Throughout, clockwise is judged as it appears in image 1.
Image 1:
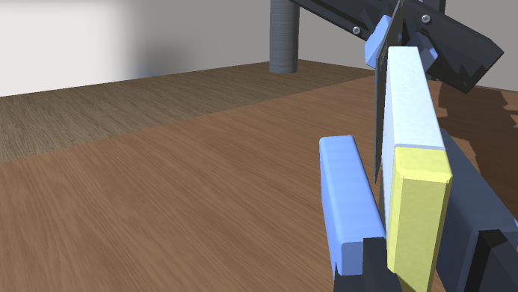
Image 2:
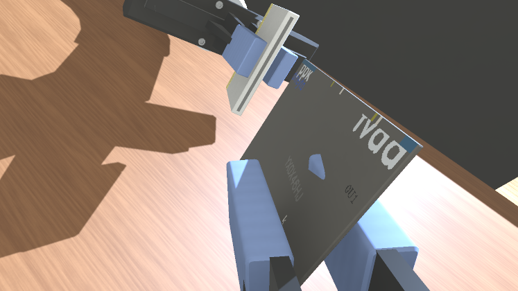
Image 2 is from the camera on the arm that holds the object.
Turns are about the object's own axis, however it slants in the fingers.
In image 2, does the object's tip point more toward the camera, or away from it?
away

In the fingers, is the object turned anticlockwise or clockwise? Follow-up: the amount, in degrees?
anticlockwise, 32 degrees

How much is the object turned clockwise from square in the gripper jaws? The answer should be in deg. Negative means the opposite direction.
-32
